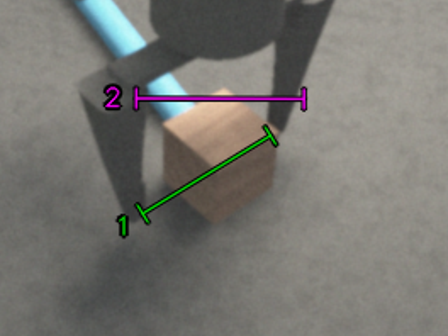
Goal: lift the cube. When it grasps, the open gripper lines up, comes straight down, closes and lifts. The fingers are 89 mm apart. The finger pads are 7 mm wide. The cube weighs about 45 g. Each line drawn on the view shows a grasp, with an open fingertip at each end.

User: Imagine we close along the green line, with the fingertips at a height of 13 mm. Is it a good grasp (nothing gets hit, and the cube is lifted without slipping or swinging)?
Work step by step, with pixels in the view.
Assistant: Open fingertips: (142, 213) and (270, 135)
Way in: clear.
The fingers overlap it by 29 mm from their tips.
Width at the pads: 41 mm
Once gripped, the pads press on it head-on.
Weight: about 45 g
Center of mass: (219, 156), 1 mm horizontally from the middle of where it's gripped
The pads can hold that.
Answer: Yes.
